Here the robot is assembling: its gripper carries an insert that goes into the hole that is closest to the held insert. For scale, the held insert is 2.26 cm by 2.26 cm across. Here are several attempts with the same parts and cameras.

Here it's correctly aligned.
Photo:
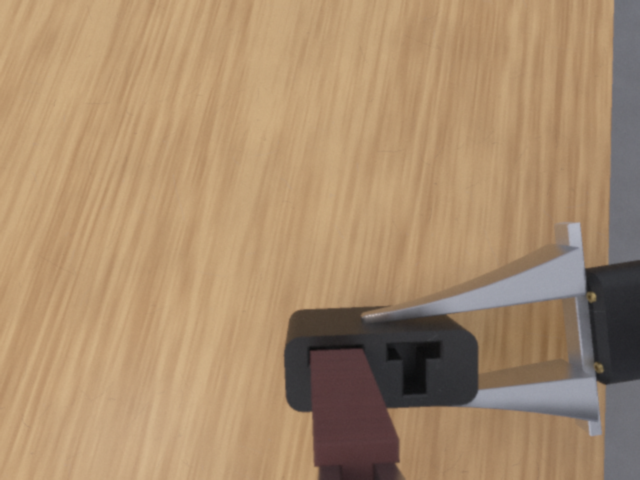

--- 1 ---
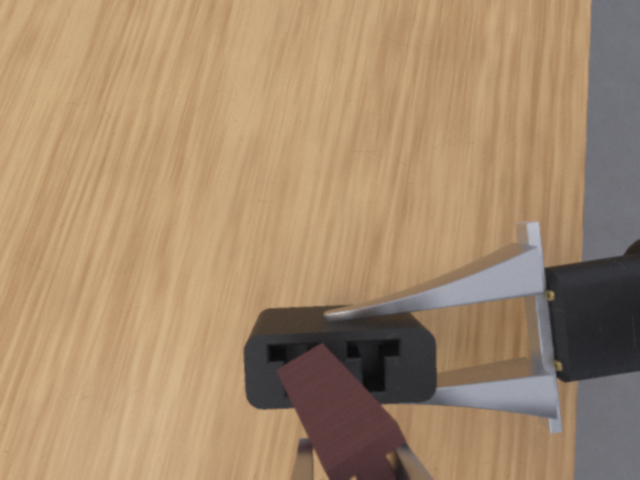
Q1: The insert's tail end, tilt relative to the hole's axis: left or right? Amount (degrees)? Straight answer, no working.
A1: 12.8° right
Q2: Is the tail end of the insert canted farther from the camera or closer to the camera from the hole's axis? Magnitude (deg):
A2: 1.0° closer
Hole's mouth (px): (296, 370)
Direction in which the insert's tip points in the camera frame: [-0.24, -0.07, 0.97]

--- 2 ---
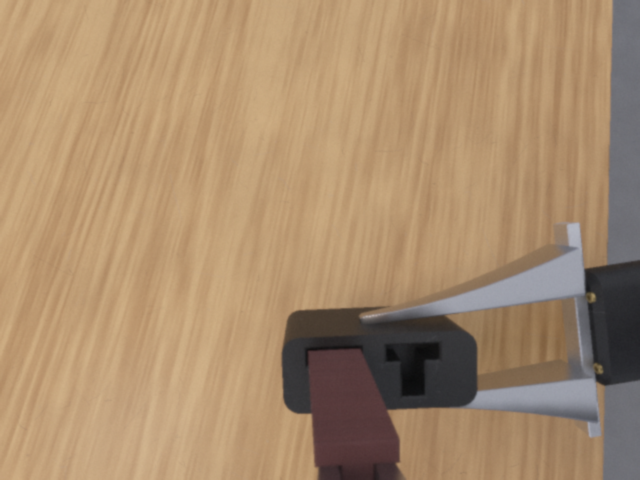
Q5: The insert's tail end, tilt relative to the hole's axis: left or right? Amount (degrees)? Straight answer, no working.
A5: 0.6° right
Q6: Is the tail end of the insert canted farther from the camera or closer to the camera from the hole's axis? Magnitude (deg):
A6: 0.1° farther
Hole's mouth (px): (334, 374)
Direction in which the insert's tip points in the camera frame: [-0.03, -0.08, 1.00]

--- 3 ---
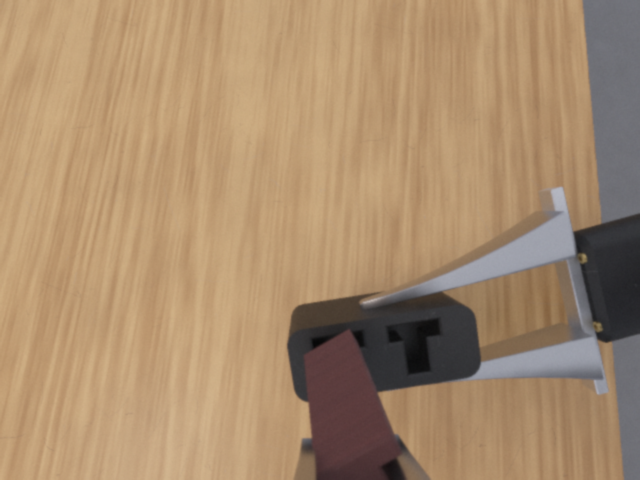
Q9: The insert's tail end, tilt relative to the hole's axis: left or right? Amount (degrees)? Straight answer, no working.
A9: 1.2° right
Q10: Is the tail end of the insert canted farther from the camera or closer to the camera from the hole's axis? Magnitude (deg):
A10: 5.9° farther
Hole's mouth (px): (340, 360)
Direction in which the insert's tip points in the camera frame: [-0.06, -0.18, 0.98]

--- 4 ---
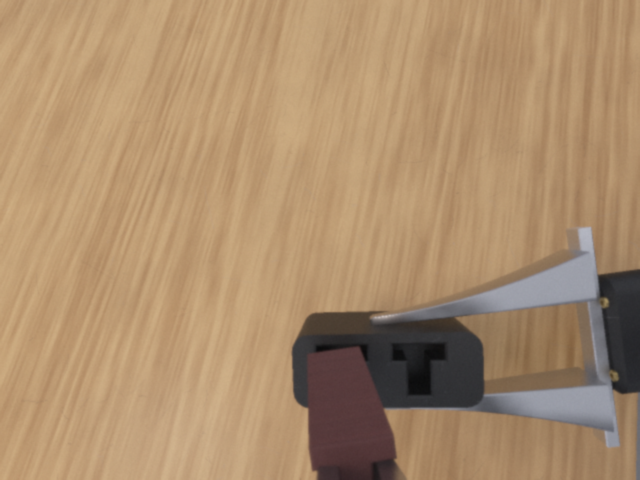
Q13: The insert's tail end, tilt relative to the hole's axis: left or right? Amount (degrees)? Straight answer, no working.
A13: 5.8° right
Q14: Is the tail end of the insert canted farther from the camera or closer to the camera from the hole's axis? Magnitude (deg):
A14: 1.7° farther
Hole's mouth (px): (342, 371)
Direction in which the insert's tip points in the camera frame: [-0.02, -0.08, 1.00]
